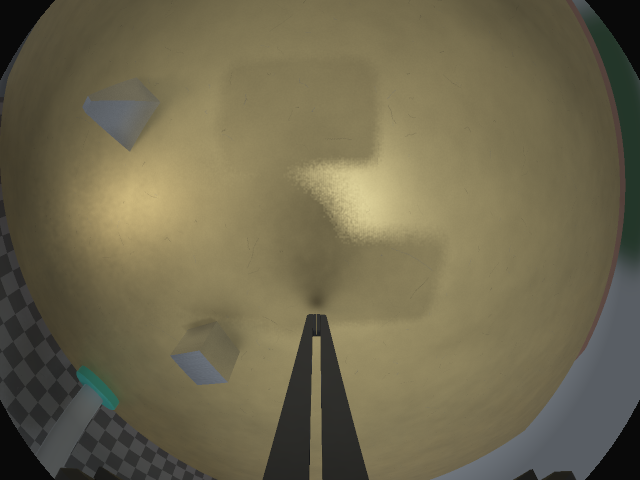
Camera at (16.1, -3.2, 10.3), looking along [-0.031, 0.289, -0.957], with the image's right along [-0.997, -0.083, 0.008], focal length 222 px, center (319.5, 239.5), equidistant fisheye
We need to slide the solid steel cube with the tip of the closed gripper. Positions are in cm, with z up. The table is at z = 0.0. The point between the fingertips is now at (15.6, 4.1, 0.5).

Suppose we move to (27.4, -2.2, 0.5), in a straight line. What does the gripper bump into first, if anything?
Nothing
